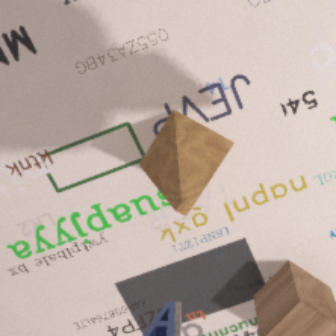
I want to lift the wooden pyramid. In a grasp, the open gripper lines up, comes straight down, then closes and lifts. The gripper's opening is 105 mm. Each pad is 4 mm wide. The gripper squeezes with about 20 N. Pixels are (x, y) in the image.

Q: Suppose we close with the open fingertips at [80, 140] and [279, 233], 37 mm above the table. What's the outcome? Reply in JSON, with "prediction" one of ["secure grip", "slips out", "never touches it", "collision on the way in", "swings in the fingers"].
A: {"prediction": "secure grip"}
